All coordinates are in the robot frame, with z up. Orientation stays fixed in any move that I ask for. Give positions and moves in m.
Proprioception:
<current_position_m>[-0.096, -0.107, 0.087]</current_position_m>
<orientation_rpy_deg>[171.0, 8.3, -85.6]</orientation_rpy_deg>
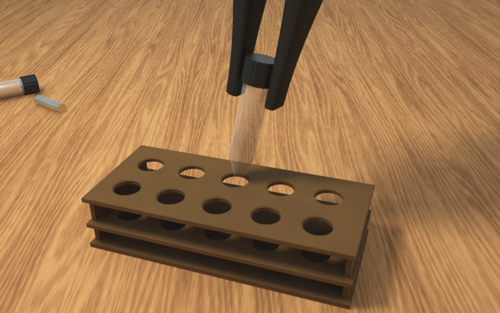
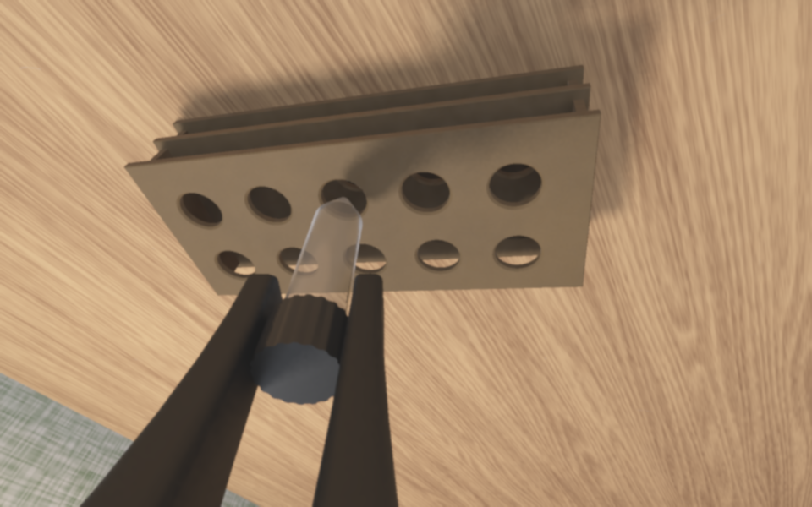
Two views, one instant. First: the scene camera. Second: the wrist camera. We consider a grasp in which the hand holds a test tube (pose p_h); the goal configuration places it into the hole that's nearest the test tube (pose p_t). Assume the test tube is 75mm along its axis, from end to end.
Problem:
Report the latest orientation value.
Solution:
[171.0, 8.3, -85.6]
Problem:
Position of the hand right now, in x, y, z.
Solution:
[-0.096, -0.107, 0.087]
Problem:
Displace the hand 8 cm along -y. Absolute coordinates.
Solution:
[-0.096, -0.187, 0.087]
